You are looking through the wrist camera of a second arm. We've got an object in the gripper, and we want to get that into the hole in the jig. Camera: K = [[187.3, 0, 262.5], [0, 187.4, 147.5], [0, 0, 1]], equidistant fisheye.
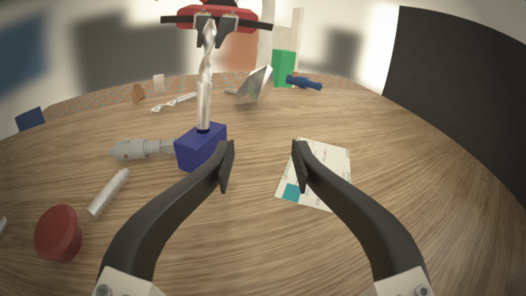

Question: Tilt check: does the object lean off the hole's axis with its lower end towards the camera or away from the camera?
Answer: towards
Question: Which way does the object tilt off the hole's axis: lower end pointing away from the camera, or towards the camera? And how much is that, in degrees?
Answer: 5° towards
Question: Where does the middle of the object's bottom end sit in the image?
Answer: (202, 128)
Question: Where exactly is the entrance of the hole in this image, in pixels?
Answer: (203, 130)
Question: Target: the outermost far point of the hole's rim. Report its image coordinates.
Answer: (202, 127)
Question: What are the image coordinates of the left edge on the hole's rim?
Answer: (196, 131)
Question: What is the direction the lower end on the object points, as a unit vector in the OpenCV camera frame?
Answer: [-0.15, 0.88, 0.46]
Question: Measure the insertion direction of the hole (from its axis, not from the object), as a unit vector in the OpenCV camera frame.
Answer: [-0.08, 0.83, 0.56]
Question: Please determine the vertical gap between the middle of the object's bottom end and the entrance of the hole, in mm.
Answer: 2.2
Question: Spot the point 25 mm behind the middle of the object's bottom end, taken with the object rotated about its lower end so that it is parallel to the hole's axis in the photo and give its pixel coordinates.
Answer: (200, 96)
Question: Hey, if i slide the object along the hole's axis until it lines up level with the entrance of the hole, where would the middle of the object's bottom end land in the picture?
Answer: (203, 130)
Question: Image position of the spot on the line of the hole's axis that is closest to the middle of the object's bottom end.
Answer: (203, 128)
